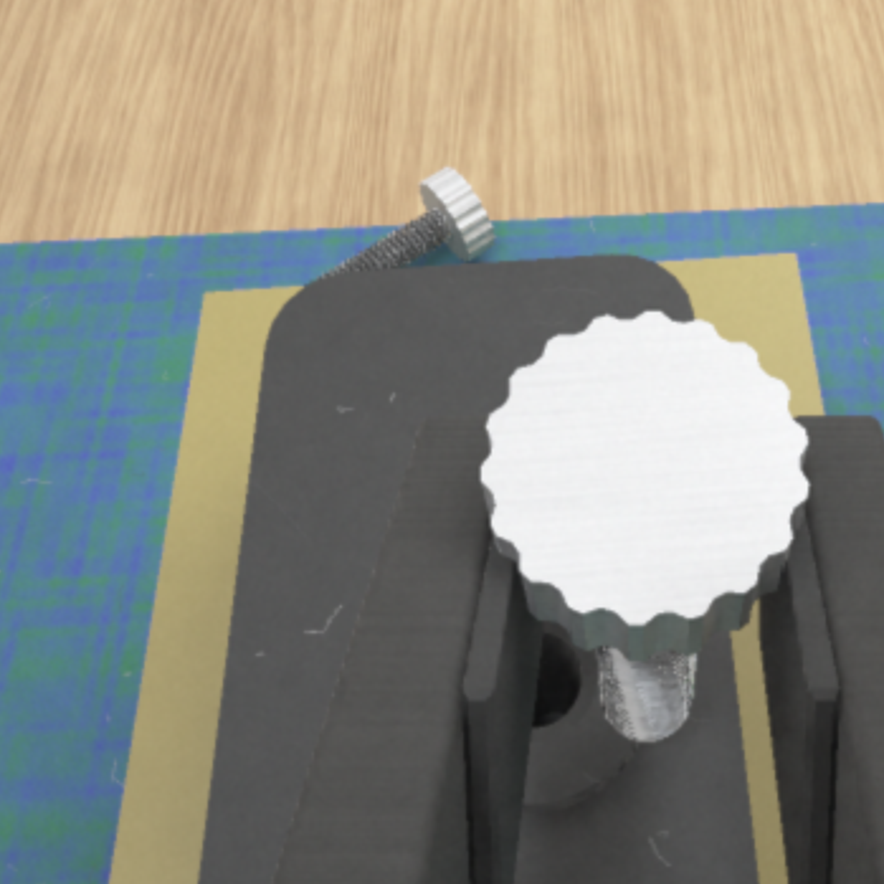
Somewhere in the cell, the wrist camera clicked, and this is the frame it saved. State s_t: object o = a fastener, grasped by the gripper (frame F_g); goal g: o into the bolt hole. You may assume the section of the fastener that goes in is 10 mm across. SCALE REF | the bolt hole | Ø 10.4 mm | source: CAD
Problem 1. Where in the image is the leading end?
(646, 693)
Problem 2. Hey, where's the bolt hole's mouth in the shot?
(535, 673)
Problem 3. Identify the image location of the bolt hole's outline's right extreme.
(580, 666)
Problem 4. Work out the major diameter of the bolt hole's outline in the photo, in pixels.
97 px
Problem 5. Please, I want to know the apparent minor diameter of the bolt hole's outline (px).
89 px
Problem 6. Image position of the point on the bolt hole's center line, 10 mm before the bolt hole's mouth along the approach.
(529, 645)
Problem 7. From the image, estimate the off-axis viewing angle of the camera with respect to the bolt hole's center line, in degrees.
17°
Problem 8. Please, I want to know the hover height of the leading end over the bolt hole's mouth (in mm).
8.0 mm
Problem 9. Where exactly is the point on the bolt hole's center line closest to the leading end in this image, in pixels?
(530, 651)
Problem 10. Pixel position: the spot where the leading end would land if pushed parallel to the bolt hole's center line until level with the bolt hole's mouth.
(647, 714)
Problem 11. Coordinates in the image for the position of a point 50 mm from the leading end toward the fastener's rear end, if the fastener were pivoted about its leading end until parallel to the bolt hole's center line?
(645, 507)
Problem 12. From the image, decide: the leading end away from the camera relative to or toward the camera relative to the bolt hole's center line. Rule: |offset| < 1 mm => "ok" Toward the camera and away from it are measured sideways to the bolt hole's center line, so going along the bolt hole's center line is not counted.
Toward
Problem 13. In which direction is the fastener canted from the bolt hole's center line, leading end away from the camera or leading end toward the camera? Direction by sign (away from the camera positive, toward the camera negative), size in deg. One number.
0
